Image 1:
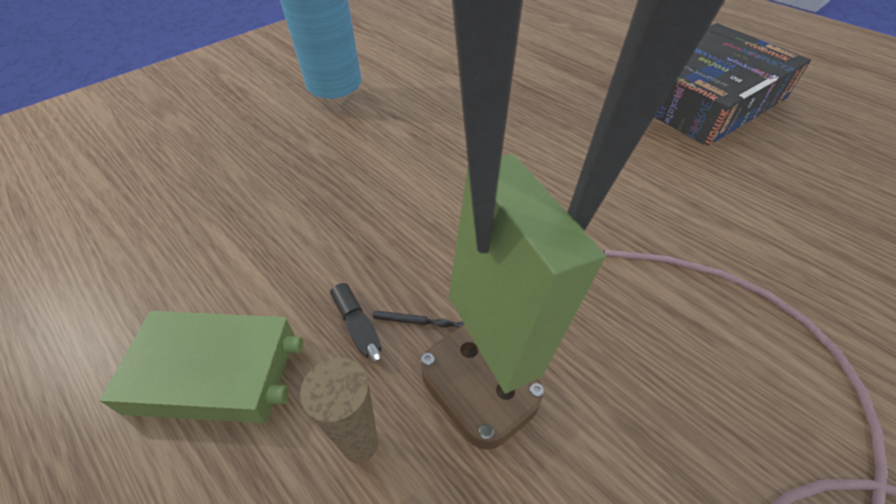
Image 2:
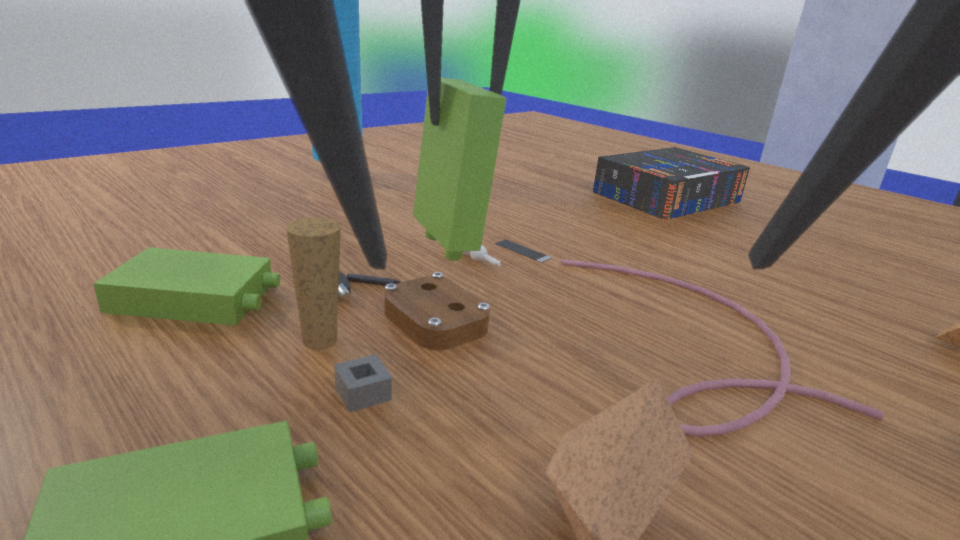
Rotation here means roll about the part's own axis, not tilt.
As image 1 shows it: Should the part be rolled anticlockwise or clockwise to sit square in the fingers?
Clockwise
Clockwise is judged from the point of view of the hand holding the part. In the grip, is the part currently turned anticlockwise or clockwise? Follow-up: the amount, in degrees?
26° anticlockwise
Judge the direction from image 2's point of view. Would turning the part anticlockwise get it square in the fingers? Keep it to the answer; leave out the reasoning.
No
